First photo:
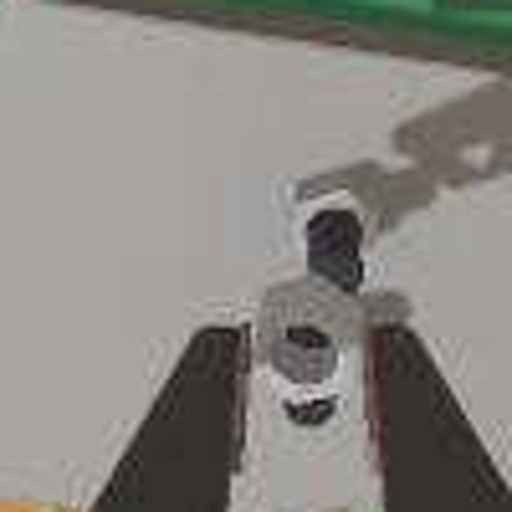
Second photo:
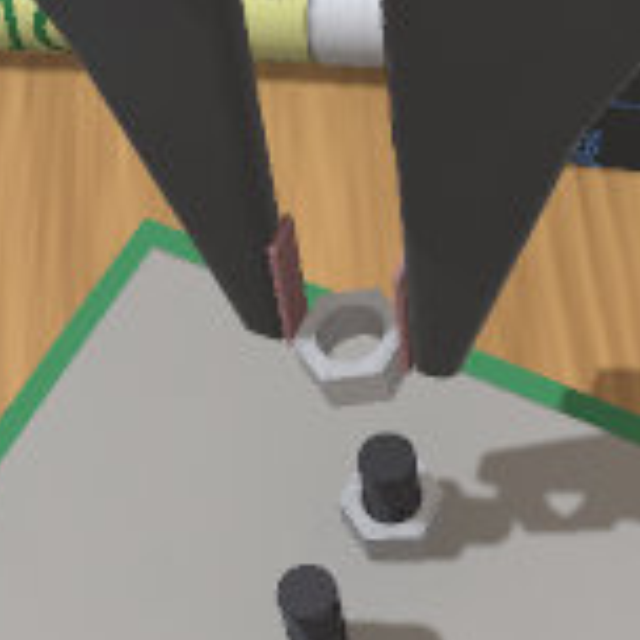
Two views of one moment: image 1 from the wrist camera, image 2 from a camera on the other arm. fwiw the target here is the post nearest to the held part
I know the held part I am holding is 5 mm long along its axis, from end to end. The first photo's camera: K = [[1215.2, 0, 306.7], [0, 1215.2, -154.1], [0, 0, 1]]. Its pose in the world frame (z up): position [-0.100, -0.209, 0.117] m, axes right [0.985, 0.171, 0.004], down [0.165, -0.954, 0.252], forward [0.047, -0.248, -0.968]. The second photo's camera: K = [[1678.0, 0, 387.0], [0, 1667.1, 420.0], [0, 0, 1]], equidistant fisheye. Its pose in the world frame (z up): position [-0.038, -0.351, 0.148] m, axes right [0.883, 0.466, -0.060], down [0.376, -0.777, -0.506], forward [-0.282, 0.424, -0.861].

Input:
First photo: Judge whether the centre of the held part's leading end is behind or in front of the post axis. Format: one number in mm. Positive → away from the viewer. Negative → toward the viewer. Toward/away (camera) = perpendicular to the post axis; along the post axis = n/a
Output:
-3.2

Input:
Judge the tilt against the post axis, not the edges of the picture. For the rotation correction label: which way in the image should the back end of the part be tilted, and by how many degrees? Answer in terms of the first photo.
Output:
Right, 7°

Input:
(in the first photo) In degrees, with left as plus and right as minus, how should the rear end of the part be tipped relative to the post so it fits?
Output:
-7°

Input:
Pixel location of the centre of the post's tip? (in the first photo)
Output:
[335, 277]

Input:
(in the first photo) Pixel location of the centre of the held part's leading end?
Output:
[310, 320]

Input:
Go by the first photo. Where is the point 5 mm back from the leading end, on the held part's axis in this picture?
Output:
[303, 354]

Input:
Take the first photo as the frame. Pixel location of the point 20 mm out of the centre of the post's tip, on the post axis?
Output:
[341, 410]

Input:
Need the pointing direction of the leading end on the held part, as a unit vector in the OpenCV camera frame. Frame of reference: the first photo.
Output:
[0.12, -0.26, 0.96]

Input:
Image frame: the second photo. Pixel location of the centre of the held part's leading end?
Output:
[361, 363]

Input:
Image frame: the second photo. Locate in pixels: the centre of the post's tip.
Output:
[386, 456]

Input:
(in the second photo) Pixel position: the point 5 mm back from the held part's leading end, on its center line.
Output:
[350, 333]

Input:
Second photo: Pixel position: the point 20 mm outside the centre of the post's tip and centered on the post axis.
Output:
[373, 346]

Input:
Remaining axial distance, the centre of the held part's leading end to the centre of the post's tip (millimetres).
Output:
11.4 mm

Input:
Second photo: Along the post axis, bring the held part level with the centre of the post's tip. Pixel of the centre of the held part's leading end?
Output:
[369, 424]

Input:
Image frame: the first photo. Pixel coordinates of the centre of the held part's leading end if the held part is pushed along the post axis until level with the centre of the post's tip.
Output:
[309, 252]
